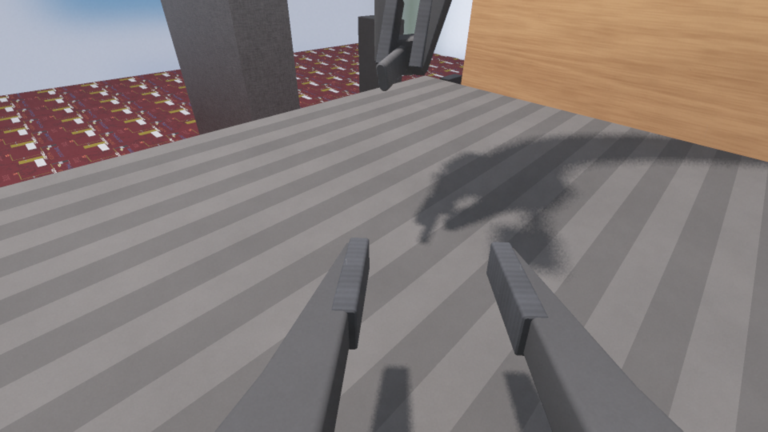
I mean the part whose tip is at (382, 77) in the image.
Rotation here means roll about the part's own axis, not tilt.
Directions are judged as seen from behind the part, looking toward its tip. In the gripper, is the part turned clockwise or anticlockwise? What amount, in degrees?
10° clockwise
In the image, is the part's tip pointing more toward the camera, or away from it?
toward
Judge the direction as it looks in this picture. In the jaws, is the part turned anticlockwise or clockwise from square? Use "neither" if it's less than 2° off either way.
anticlockwise
